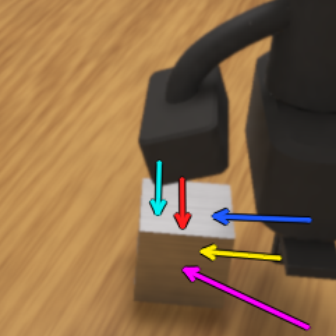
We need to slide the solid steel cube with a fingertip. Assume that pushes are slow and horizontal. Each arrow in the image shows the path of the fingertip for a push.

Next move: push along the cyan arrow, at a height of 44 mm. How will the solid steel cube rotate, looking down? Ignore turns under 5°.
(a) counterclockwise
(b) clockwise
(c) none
a
